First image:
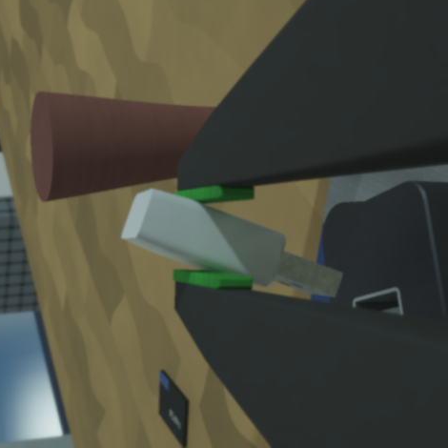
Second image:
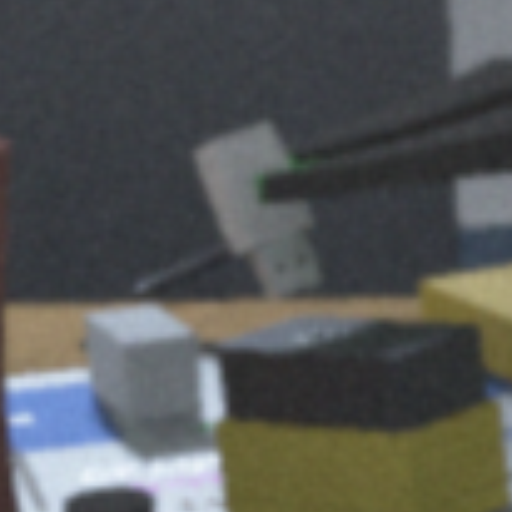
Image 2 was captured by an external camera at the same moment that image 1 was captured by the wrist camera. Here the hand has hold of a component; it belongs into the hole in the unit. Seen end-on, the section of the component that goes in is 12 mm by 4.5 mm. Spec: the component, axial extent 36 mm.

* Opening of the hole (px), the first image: [376, 309]
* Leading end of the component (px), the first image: [324, 283]
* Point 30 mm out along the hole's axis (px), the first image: [217, 308]
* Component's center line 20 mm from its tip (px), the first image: [219, 245]
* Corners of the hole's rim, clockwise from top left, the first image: [354, 301], [397, 290], [401, 318], [358, 327]
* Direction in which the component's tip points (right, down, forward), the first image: [0.94, 0.34, 0.05]
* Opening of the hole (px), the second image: [319, 334]
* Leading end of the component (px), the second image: [296, 291]
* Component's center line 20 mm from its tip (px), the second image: [260, 205]
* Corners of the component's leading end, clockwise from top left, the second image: [269, 303], [279, 298], [323, 280], [313, 285]
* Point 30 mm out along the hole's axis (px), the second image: [301, 196]
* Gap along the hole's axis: 0.0093 m
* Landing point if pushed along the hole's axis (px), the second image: [302, 334]
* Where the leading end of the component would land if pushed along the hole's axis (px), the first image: [371, 284]

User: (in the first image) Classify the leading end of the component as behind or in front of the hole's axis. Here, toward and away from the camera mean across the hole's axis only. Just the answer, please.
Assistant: Behind

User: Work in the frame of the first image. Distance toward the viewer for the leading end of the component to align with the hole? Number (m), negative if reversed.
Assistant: 0.0012

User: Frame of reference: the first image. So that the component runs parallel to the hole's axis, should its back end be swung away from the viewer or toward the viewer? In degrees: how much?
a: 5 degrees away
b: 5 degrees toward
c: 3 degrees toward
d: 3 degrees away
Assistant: b

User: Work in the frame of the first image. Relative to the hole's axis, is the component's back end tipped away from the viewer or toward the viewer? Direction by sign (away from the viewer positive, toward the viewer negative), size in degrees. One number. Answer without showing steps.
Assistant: 5

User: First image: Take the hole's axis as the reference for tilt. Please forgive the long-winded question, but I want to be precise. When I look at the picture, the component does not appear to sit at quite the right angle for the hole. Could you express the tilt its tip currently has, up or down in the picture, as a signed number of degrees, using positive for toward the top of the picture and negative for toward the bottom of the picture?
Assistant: -19°

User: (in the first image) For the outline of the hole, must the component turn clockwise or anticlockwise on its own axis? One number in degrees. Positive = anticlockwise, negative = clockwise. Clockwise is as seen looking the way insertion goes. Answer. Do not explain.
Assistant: 15

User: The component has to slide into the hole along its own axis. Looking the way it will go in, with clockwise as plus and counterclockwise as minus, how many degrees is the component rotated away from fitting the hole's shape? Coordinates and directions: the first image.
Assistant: +15°
